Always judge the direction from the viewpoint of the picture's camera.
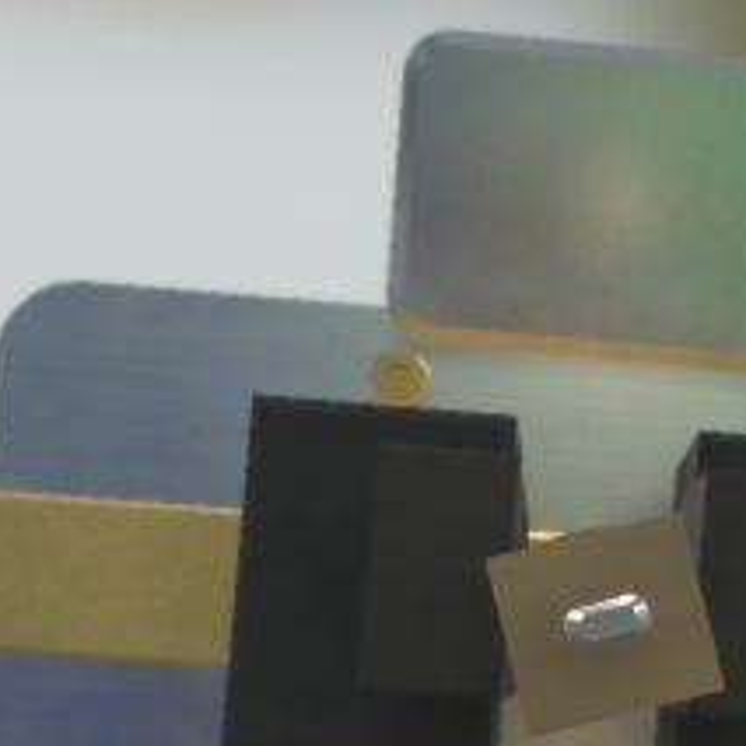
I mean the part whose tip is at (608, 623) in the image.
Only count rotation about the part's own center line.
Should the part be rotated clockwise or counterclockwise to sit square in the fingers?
Clockwise

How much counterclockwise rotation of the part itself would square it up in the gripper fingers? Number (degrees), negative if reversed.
-18
